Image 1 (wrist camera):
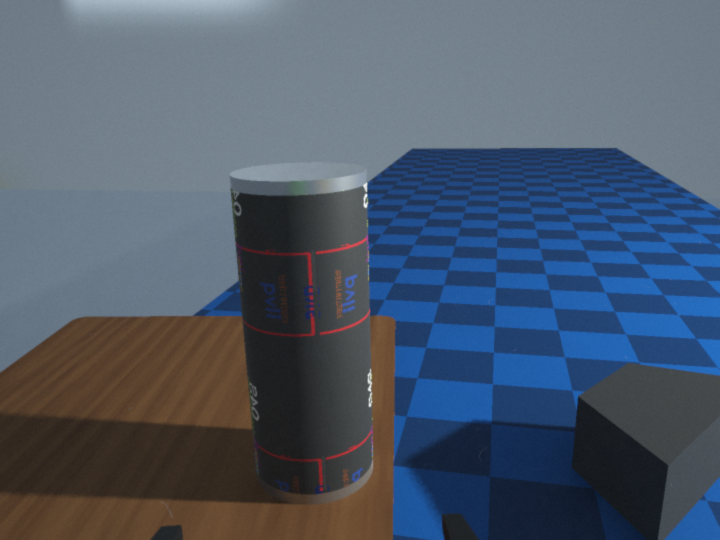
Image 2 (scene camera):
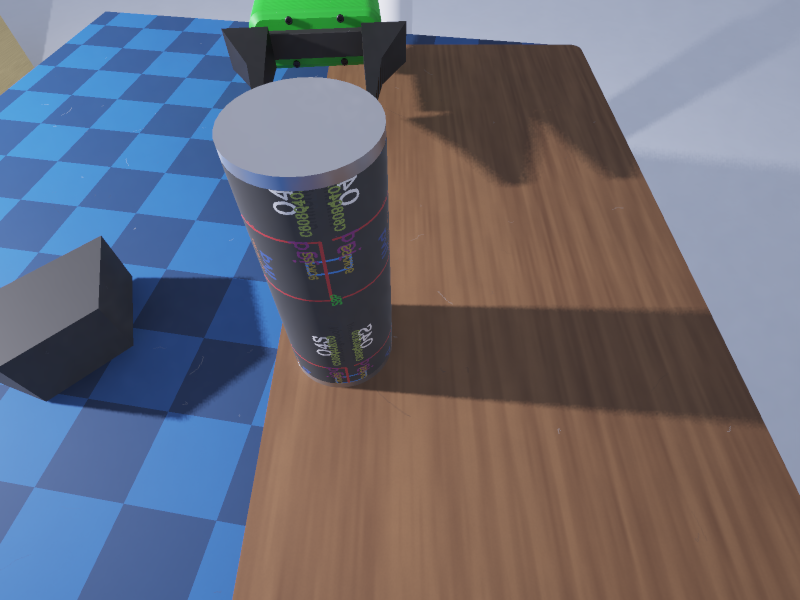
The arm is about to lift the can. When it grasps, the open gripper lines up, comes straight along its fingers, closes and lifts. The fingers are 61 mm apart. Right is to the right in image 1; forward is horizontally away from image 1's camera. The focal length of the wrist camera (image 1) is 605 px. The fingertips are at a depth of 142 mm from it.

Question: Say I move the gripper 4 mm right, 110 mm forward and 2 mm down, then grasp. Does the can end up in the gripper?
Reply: No.
